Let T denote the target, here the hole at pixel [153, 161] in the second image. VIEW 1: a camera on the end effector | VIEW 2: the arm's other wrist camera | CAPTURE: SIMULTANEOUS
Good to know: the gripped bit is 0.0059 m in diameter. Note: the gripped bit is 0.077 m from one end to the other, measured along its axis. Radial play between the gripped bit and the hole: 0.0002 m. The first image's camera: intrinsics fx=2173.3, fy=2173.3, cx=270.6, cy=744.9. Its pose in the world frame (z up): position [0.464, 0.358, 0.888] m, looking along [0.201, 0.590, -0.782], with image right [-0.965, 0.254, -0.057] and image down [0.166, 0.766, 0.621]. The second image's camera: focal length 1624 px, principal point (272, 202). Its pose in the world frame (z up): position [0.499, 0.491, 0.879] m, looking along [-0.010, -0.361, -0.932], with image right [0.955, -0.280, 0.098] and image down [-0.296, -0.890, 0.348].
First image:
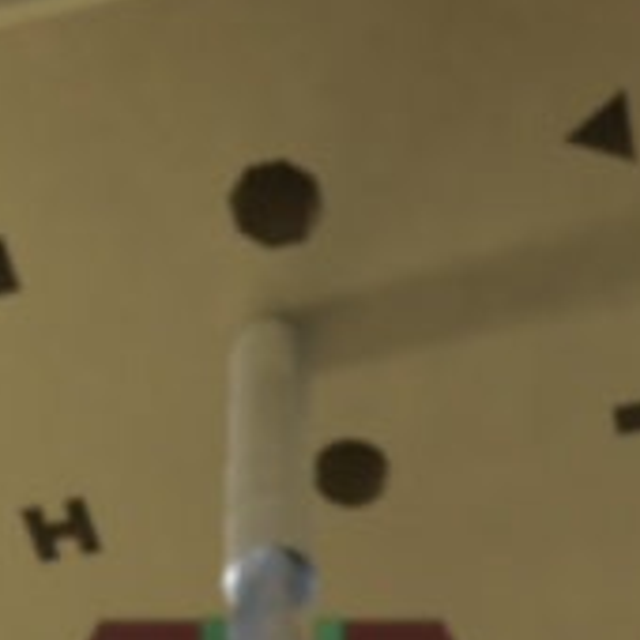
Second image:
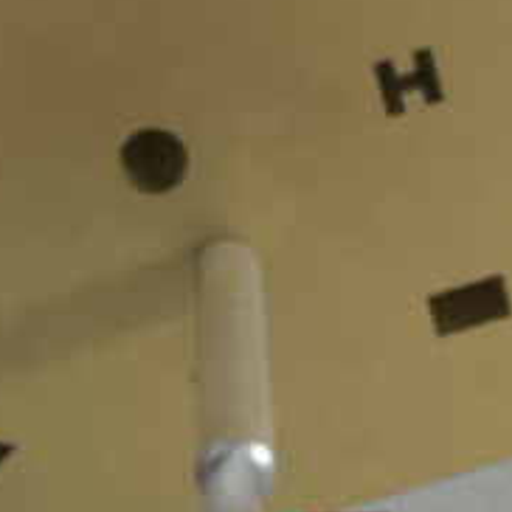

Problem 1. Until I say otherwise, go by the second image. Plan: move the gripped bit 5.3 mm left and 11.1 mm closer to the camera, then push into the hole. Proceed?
Not yet. Tilt the gripped bit's back end 4 degrees right and 3 degrees closer to the camera, pivoting on its leading end. Then make that move, and guide it straight in.
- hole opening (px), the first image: (350, 473)
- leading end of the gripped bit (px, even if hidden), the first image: (271, 353)
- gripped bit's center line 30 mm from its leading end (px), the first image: (271, 551)
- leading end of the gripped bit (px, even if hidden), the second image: (227, 267)
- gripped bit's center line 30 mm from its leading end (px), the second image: (234, 443)
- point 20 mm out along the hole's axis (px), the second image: (160, 244)
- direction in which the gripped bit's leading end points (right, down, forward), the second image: [-0.04, -0.41, 0.91]
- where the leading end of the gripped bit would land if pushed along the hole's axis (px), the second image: (226, 265)
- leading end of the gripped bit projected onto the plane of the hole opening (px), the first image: (271, 350)
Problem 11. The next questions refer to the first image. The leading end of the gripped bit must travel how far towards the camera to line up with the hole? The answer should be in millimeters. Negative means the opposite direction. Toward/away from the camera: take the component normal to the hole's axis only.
-10.2
